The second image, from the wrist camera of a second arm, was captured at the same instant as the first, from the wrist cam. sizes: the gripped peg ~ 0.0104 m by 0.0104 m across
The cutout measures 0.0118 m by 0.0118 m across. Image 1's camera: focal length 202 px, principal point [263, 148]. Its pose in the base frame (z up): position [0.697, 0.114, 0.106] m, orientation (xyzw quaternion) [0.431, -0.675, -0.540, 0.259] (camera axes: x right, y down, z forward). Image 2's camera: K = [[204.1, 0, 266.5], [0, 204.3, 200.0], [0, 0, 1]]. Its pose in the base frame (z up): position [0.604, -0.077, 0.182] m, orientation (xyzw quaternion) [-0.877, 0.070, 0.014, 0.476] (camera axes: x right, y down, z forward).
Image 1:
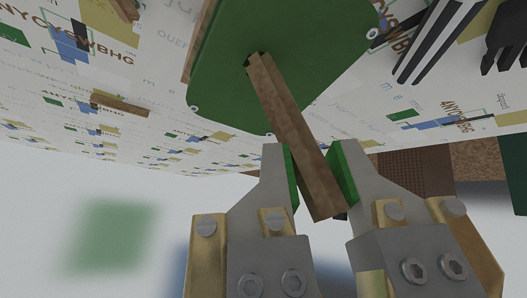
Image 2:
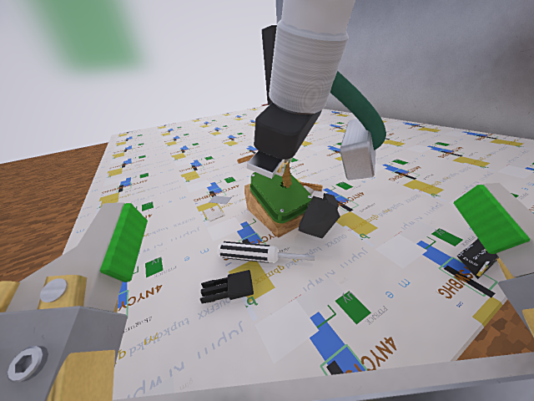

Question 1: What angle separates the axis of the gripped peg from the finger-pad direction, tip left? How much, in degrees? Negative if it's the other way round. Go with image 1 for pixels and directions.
16
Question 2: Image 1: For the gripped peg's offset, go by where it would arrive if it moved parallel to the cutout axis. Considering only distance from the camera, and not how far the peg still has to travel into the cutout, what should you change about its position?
Move it farther from the camera
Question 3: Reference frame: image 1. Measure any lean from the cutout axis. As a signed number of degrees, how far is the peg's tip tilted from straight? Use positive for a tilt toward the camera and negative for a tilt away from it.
+12°
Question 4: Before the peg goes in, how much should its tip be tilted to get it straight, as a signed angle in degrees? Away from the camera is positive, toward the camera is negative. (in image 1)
+12°
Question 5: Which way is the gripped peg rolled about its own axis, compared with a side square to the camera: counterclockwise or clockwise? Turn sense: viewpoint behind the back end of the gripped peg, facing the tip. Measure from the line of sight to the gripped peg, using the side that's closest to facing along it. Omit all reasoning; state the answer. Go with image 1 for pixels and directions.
counterclockwise
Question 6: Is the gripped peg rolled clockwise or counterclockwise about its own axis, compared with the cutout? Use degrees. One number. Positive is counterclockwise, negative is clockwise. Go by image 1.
-26
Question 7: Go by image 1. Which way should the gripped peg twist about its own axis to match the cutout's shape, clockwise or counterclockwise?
counterclockwise
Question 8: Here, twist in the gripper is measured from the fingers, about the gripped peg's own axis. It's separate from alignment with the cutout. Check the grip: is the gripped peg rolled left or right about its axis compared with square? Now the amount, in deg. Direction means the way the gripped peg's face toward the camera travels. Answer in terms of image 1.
left, 31°
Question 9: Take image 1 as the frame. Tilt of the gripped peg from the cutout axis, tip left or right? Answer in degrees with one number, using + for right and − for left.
-15
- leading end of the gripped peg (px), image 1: [258, 62]
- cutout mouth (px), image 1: [258, 66]
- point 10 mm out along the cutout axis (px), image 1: [260, 82]
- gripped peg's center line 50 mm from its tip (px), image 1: [316, 182]
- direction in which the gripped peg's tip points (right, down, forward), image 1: [-0.35, -0.86, 0.37]
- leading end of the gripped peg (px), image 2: [287, 184]
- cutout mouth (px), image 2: [284, 184]
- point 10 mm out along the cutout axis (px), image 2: [286, 179]
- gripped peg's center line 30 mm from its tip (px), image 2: [285, 170]
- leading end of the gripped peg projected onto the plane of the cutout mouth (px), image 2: [287, 185]
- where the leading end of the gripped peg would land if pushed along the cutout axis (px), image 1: [258, 59]
